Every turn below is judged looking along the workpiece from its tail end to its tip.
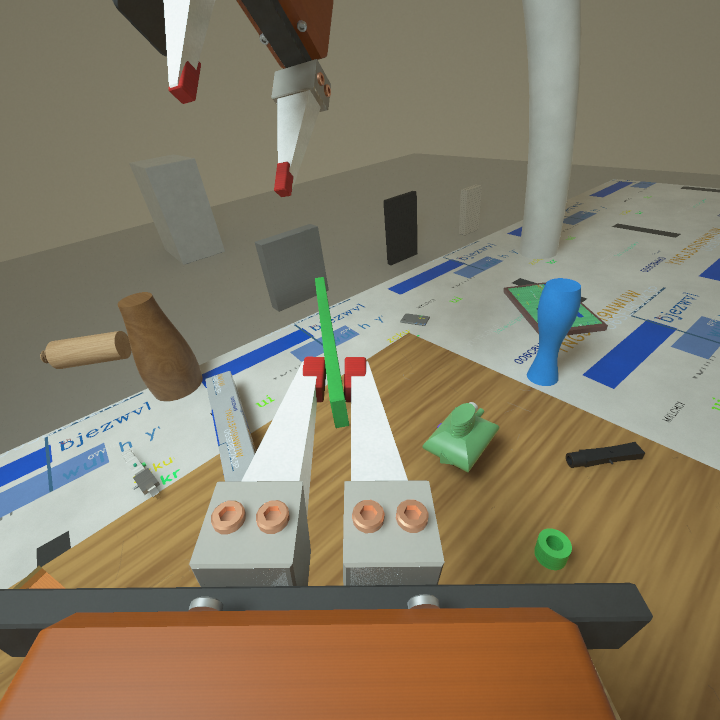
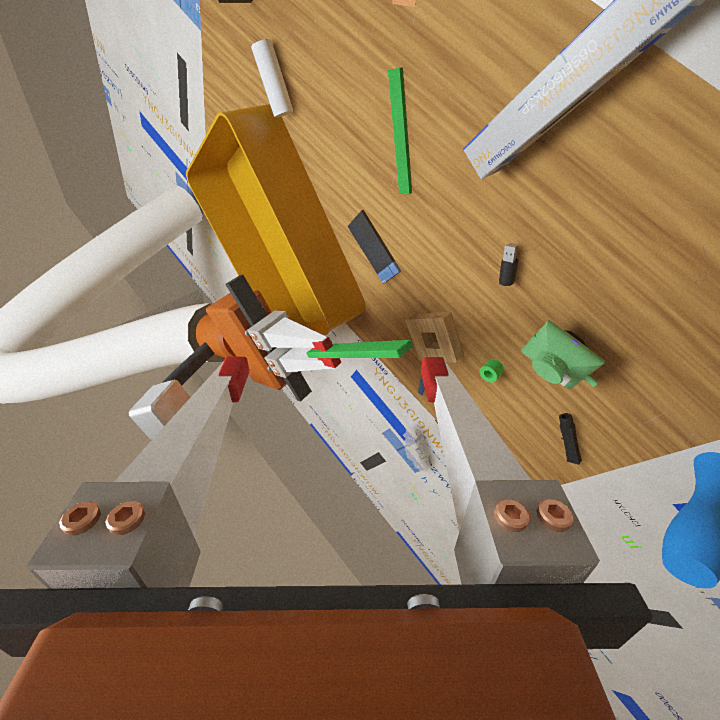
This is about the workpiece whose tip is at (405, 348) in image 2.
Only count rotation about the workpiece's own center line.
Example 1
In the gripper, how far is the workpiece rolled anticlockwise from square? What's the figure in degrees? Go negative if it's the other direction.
+7.0
